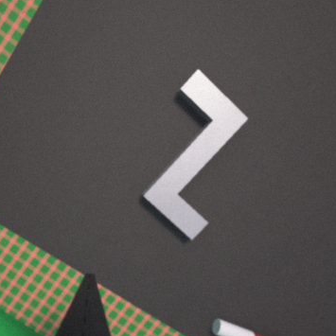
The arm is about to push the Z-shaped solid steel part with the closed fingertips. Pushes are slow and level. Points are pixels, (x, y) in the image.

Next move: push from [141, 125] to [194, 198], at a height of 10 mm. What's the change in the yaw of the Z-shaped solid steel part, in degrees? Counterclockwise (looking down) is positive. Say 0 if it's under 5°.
29

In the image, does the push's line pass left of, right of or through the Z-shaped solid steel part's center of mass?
Left of it

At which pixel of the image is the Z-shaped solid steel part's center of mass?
[192, 157]

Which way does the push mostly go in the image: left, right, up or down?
down
